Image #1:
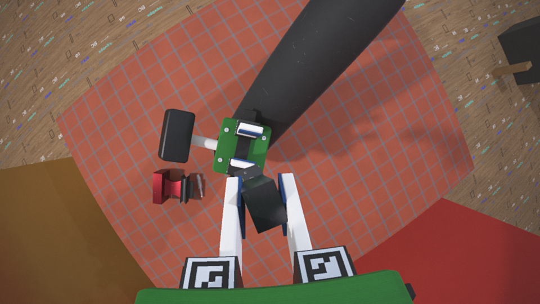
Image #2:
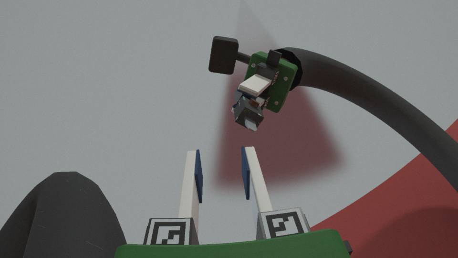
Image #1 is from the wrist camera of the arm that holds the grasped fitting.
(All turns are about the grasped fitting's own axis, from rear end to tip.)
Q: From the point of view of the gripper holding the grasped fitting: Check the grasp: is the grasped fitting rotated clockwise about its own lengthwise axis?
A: no

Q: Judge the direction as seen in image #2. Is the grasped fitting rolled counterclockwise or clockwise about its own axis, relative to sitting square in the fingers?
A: clockwise

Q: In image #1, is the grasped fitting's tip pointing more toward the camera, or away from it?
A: away
